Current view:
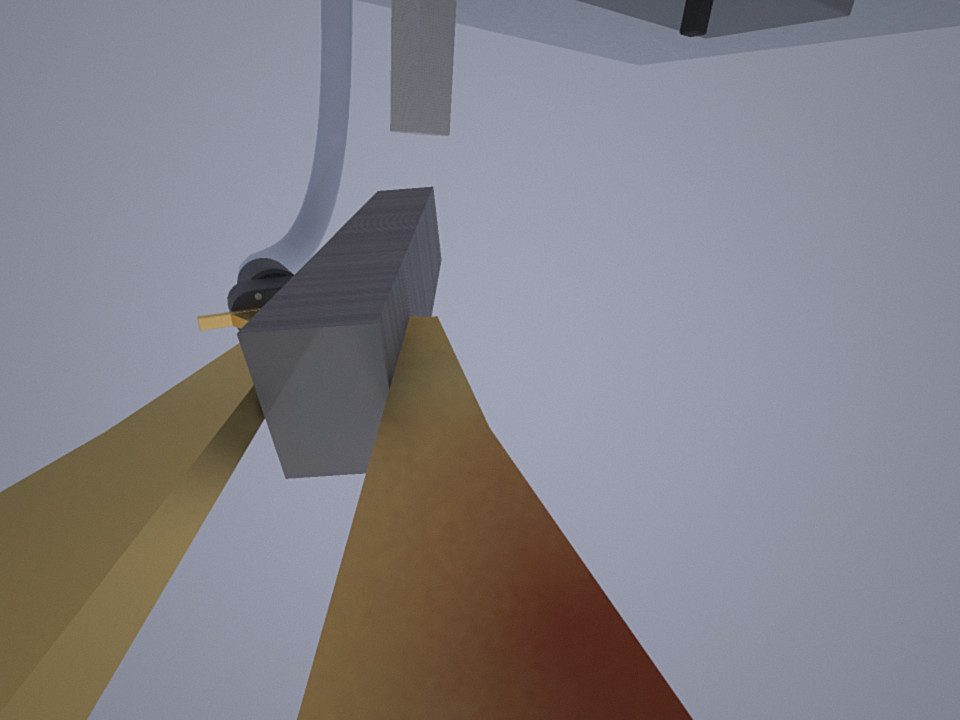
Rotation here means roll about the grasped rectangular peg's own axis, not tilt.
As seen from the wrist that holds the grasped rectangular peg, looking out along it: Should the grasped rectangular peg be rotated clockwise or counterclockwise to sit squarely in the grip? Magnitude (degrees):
Clockwise, 4.2°
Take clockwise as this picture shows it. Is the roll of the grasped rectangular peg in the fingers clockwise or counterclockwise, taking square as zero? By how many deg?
Counterclockwise, 4.2°
